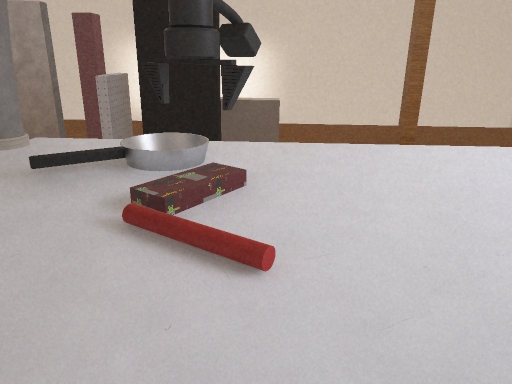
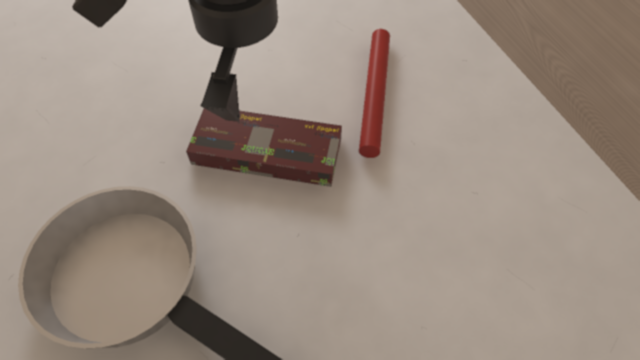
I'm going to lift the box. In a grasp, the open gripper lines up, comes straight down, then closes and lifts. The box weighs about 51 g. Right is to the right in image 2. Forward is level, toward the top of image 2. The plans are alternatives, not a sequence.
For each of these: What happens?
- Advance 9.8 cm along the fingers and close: It's held firmly, and lifts cleanly.
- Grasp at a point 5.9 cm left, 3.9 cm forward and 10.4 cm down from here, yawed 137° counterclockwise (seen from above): It slips out as the fingers close.
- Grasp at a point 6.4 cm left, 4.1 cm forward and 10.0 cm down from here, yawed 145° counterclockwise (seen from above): It slips out as the fingers close.
